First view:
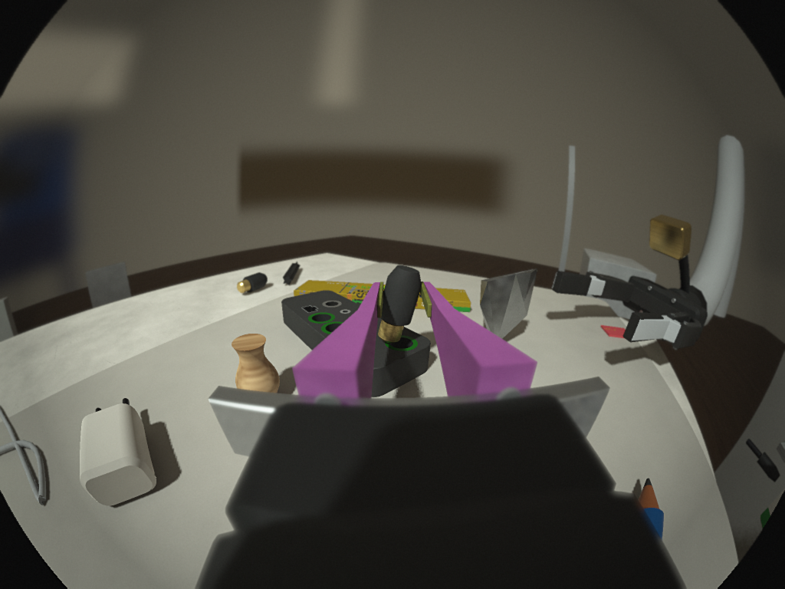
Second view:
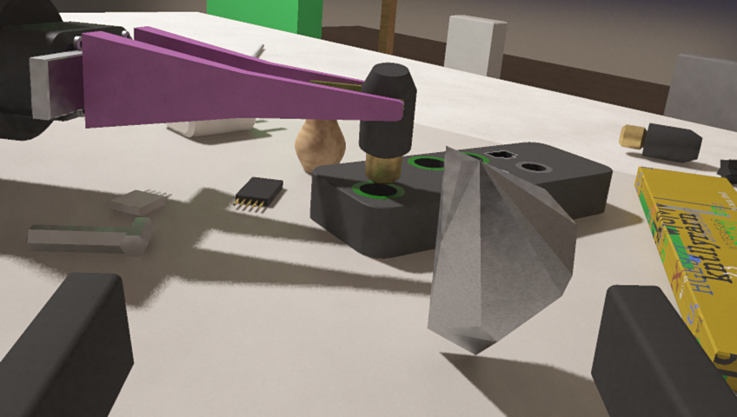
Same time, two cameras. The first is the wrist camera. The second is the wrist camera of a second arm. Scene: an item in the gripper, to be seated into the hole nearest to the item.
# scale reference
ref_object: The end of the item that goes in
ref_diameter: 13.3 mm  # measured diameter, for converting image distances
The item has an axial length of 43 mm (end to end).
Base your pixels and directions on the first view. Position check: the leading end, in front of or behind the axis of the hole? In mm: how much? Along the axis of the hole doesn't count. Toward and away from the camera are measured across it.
Behind, 0.2 mm
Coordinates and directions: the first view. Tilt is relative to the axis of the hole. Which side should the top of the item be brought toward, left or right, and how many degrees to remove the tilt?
Left, 12.5°
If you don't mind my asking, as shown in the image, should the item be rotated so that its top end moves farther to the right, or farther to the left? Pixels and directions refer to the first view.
Its top end should move 12.5° farther to the left.
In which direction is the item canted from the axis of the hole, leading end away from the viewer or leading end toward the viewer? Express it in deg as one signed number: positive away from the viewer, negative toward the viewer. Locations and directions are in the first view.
-0.7
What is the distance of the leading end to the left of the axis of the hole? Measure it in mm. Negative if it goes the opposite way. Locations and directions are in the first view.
+7.7
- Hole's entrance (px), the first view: (401, 342)
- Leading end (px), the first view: (388, 339)
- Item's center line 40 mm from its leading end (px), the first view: (406, 274)
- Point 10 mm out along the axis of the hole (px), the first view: (402, 327)
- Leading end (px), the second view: (382, 178)
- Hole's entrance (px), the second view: (378, 189)
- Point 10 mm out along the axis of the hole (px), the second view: (380, 163)
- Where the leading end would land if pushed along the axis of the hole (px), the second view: (382, 183)
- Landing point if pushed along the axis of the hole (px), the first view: (388, 342)
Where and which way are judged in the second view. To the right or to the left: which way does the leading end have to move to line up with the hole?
Left
